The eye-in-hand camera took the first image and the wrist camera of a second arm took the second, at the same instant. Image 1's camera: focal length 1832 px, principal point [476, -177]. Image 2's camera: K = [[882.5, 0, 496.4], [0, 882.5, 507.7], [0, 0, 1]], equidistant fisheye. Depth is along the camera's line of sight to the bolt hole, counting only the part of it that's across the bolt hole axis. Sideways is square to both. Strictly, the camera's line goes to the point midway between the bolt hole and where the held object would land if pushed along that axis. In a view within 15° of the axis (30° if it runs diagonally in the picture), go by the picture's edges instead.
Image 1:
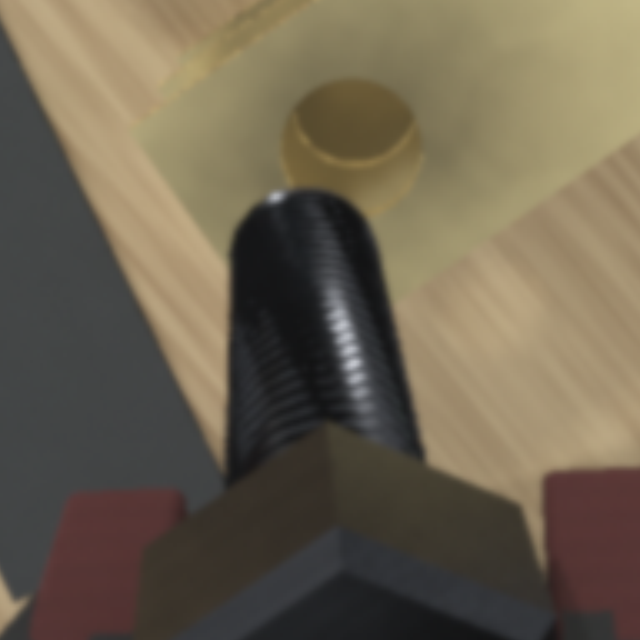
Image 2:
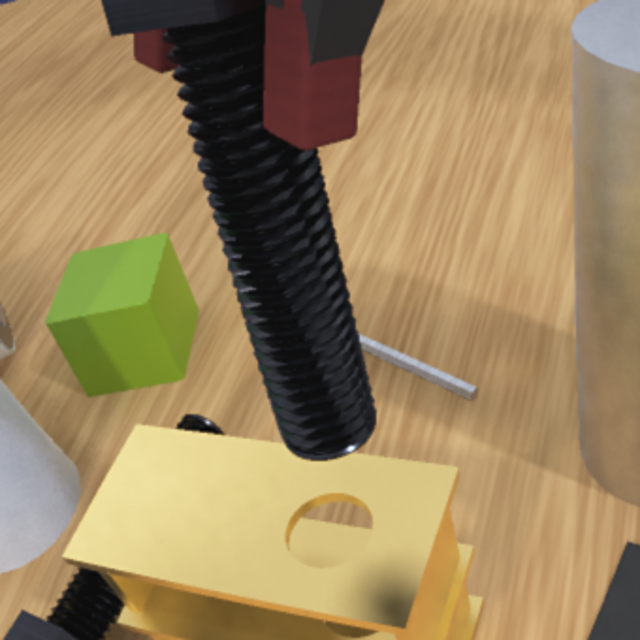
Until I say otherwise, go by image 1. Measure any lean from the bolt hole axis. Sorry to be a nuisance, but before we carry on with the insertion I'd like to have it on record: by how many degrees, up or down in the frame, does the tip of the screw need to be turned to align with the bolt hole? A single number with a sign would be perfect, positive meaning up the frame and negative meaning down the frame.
-4.3°
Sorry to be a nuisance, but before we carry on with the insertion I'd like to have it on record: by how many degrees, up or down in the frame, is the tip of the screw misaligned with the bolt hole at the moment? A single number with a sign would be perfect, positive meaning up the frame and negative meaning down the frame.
+4.3°
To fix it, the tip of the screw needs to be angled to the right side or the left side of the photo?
It needs to be angled to the right side.
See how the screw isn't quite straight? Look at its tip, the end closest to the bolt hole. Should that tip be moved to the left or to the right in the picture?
Right
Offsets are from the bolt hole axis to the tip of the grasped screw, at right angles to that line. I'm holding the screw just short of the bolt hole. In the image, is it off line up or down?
down
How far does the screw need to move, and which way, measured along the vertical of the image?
5.1 mm toward the top
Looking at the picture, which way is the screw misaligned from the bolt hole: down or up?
Down
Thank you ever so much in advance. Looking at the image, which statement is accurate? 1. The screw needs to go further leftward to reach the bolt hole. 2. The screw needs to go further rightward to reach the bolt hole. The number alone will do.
2
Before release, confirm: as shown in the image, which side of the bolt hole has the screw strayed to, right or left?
Left
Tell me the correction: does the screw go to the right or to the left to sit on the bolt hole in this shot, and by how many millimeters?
To the right, 4.4 millimeters
